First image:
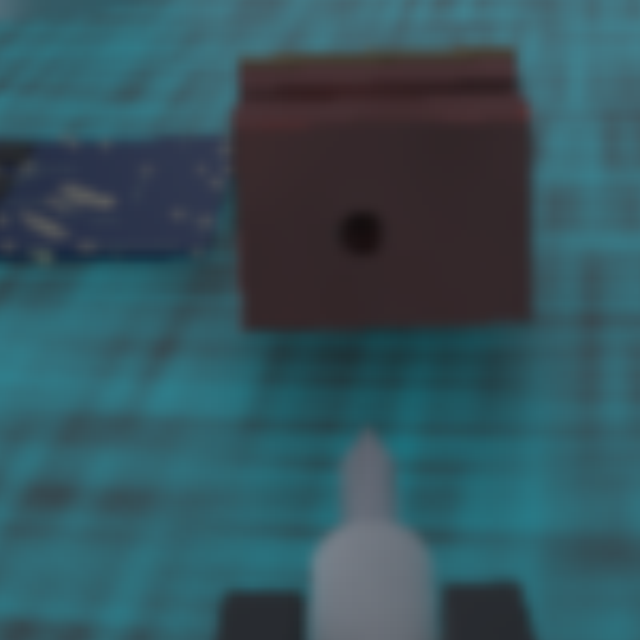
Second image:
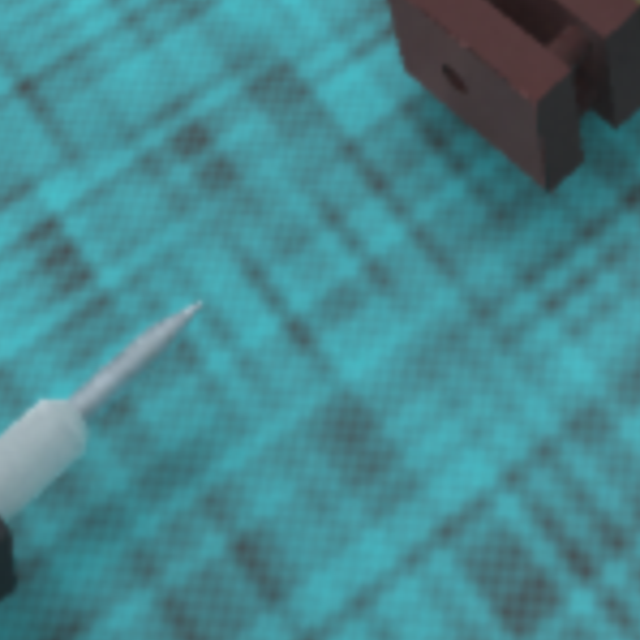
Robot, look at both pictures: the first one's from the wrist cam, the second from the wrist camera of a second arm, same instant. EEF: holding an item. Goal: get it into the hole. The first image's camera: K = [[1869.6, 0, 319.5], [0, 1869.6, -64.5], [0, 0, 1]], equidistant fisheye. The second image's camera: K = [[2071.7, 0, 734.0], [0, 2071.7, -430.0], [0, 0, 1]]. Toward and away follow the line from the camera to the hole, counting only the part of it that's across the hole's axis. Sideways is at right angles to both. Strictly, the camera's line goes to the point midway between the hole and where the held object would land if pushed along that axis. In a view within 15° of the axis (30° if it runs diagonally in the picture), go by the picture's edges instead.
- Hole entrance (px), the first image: (362, 233)
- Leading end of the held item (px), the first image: (367, 433)
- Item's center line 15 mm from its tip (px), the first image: (370, 523)
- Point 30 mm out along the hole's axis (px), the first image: (366, 353)
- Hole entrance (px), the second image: (454, 79)
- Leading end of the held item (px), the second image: (200, 303)
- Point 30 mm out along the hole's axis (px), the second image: (293, 221)
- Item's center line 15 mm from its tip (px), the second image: (108, 385)
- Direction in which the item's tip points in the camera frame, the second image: [0.67, -0.53, 0.53]
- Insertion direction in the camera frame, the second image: [0.67, -0.53, 0.53]
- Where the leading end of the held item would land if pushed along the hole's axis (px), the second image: (453, 78)
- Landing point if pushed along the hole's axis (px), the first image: (361, 233)
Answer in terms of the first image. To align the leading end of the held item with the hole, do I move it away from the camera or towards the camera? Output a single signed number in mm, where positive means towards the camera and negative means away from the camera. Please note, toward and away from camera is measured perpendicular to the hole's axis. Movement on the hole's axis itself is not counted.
0.0
